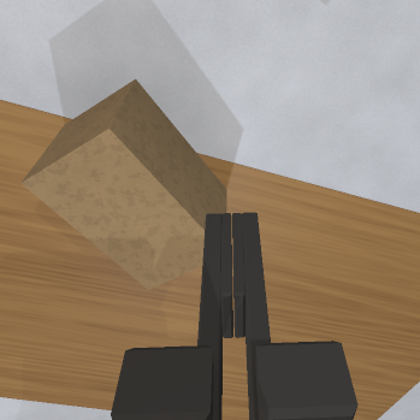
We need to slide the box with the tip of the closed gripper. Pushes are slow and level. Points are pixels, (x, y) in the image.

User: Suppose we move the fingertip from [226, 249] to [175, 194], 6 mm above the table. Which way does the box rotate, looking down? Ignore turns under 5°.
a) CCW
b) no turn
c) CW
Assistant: b
